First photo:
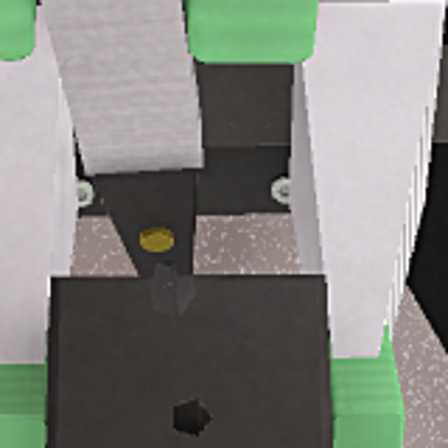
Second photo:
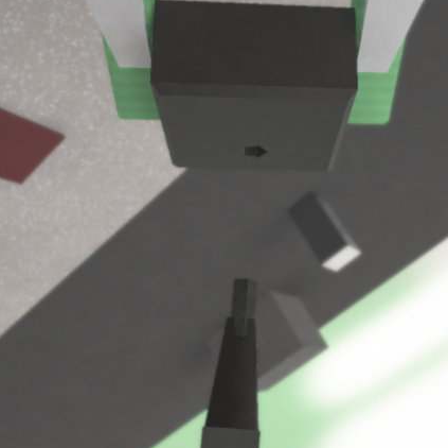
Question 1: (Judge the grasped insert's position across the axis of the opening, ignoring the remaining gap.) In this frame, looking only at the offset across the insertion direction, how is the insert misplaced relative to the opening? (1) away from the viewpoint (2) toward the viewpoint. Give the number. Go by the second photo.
2
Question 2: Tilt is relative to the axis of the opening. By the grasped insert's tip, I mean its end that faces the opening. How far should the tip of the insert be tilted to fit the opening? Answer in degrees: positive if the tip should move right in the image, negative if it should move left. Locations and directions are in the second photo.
-4.0°
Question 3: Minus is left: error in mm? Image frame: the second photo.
-1 mm
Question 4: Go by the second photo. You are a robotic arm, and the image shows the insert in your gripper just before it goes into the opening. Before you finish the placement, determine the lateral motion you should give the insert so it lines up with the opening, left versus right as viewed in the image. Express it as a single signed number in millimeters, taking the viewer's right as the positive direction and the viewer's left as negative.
+1 mm
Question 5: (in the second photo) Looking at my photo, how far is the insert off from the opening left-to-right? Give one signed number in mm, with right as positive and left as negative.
-1 mm
